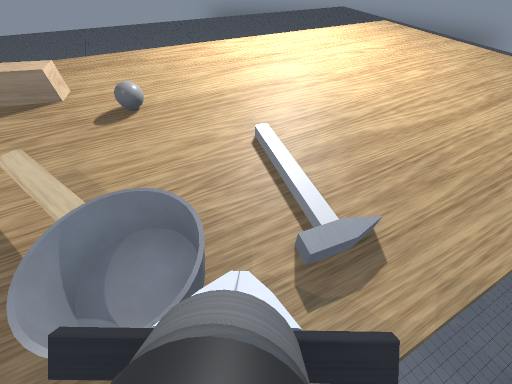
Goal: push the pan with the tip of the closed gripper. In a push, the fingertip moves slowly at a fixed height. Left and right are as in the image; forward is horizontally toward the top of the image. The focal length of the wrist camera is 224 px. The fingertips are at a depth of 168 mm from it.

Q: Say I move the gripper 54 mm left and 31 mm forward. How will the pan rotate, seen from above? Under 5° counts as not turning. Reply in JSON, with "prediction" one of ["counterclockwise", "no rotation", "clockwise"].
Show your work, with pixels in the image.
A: The push goes from [239, 273] to [176, 236].
In the image, it goes mostly left.
The center of mass is at [125, 262].
The push's line passes above the center of mass.
Pushing left, above the center of mass, turns it counterclockwise.
Answer: {"prediction": "counterclockwise"}
